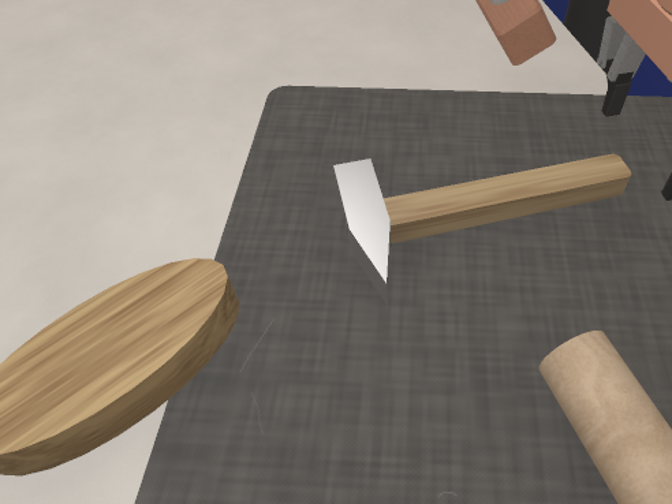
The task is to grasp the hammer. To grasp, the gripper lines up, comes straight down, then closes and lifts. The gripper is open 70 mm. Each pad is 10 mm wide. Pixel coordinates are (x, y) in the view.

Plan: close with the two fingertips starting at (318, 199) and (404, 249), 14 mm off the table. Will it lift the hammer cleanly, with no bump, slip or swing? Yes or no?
Yes
